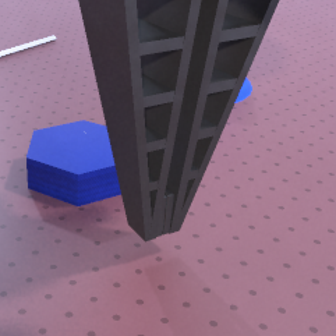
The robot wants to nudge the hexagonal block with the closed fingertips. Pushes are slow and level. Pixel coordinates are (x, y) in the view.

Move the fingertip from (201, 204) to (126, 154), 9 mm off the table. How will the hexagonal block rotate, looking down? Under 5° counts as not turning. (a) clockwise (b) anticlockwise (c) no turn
b
